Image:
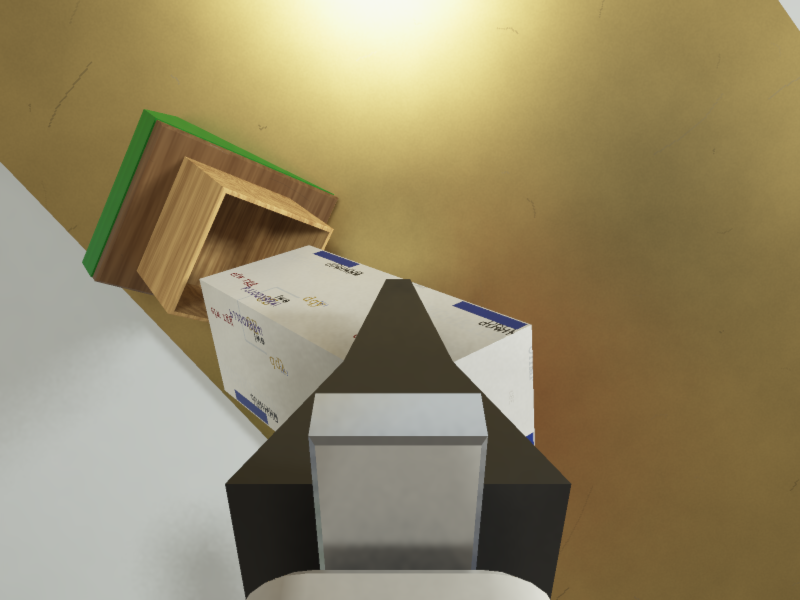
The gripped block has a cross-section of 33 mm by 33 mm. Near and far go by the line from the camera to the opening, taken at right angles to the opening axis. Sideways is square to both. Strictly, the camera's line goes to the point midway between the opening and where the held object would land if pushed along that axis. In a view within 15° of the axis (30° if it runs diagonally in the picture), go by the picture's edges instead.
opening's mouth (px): (255, 269)
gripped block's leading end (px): (267, 316)
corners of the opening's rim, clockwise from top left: (225, 193), (329, 232), (280, 335), (174, 311)
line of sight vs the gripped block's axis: 32°
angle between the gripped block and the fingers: 39°
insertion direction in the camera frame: [-0.56, -0.43, 0.71]
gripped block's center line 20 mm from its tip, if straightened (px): (299, 350)
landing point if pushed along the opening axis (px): (254, 303)
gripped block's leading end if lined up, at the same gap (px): (268, 282)
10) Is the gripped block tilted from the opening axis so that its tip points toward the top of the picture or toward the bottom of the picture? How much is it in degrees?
9° down
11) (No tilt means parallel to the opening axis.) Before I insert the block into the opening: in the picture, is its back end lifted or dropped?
Lifted
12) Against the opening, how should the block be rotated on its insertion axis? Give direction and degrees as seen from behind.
Clockwise 32°
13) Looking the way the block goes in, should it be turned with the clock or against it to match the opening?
With it
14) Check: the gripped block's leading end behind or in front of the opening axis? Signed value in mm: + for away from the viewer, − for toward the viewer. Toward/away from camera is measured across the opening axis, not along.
8.1
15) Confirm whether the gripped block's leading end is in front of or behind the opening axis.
behind
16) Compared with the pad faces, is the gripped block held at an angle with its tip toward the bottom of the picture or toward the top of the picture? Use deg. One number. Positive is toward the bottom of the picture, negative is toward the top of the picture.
10
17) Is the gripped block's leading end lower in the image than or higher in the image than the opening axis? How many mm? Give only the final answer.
6.9 mm lower
